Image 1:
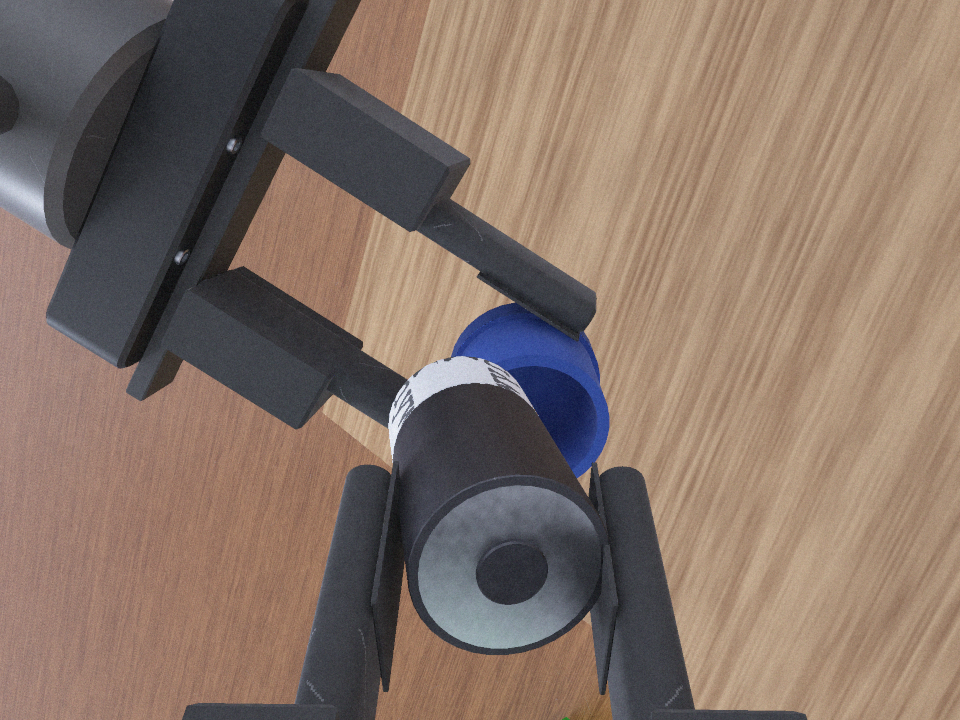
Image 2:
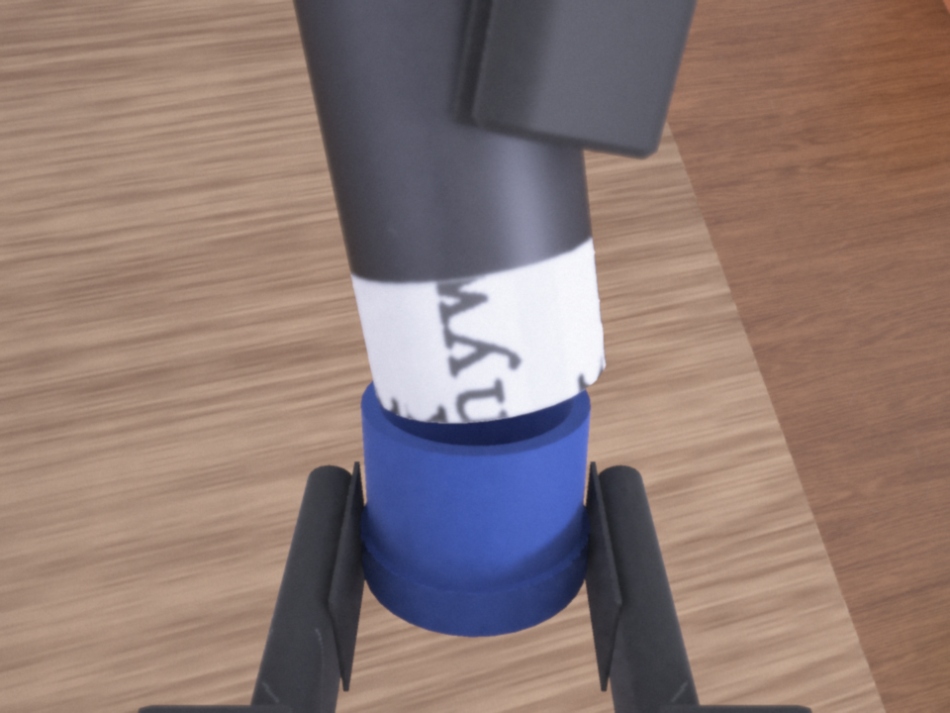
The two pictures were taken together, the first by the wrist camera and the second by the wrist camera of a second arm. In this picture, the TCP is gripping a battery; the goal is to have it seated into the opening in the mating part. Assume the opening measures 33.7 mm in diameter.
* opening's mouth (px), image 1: (531, 426)
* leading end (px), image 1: (459, 423)
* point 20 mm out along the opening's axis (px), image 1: (537, 468)
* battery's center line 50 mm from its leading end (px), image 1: (498, 534)
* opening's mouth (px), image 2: (475, 397)
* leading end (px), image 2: (490, 374)
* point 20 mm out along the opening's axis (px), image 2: (476, 287)
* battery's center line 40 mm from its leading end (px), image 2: (444, 82)
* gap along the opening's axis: 13.6 mm
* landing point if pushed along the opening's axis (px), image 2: (489, 455)
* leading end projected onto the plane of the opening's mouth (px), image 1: (460, 397)

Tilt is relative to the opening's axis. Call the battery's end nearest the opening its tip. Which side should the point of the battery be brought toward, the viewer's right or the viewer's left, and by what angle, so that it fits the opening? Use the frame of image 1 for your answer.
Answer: The viewer's right, 9°

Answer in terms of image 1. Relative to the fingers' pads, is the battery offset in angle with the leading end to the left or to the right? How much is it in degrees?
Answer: left, 10 degrees

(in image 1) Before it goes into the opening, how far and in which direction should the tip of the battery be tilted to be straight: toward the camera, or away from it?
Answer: 5° toward the camera

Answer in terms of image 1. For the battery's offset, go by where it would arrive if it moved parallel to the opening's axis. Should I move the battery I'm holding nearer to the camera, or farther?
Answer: I should move it farther.

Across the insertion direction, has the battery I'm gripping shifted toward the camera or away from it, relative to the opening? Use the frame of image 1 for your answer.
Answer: It has shifted toward the camera.

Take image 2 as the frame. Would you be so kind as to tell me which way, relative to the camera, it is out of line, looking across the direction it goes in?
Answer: Toward the camera

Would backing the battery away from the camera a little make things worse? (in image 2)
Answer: No
